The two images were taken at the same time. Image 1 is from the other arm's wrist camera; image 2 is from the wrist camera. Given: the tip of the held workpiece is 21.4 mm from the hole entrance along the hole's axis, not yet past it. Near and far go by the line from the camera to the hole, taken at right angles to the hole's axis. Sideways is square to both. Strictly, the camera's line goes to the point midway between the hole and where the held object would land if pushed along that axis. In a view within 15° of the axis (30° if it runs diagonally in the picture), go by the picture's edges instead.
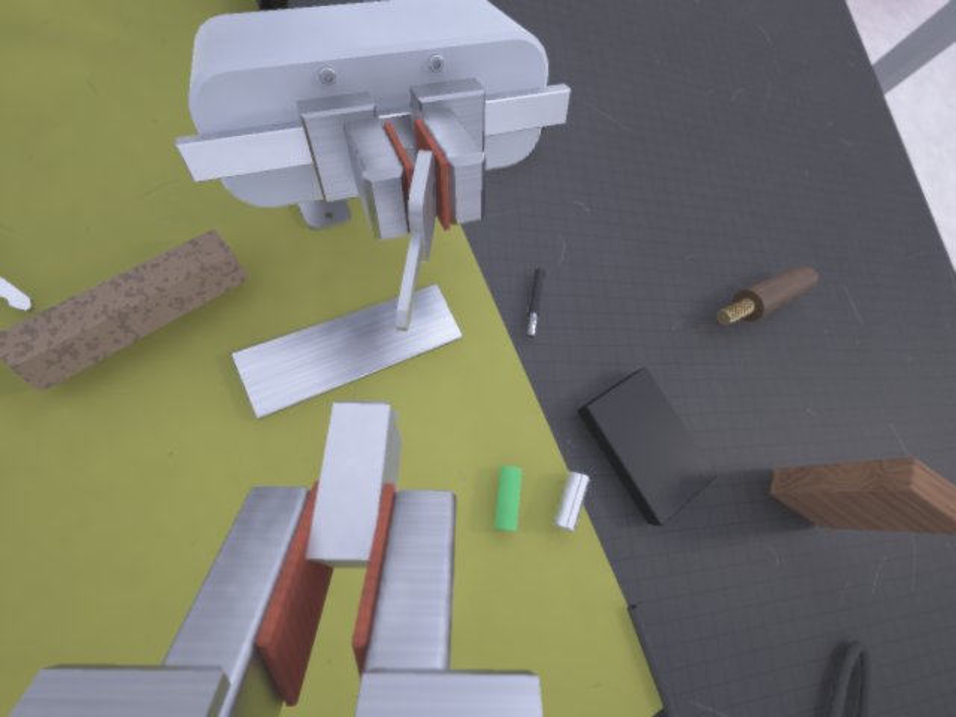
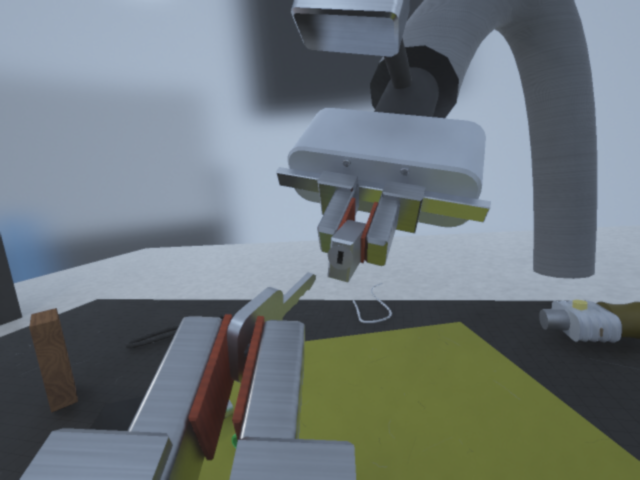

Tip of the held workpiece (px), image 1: [401, 329]
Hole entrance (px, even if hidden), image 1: [368, 414]
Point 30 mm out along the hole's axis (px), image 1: [384, 297]
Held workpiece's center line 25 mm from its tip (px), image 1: [416, 246]
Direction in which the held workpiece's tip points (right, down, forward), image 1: [-0.08, 0.88, -0.47]
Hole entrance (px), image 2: [340, 257]
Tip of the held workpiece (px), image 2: [313, 276]
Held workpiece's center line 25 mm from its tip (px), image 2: [281, 308]
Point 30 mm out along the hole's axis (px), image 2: [316, 289]
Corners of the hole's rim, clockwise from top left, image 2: [338, 250], [343, 251], [342, 264], [336, 263]
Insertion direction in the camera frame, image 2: [0.36, -0.35, 0.86]
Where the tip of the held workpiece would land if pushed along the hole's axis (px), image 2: [330, 255]
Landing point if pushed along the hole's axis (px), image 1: [392, 415]

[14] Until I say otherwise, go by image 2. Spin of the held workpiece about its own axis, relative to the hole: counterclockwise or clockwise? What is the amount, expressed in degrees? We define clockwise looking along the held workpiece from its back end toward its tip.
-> 0°

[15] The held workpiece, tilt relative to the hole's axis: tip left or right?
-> Right

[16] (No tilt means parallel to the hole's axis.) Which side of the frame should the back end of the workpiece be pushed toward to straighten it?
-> Right
